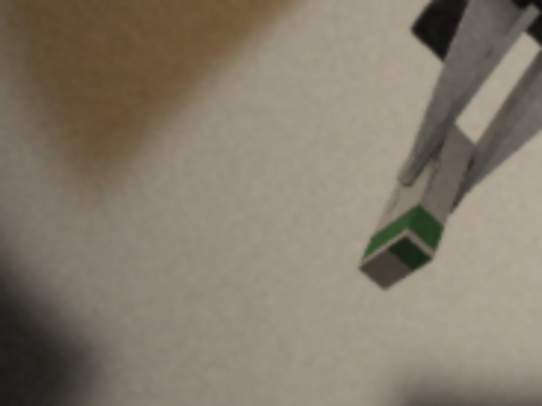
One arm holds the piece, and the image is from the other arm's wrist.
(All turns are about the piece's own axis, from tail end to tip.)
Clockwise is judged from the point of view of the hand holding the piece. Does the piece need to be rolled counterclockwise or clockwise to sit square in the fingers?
Clockwise
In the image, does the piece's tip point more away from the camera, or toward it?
Toward
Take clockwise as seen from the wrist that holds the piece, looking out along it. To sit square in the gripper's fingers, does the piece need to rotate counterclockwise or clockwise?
Clockwise
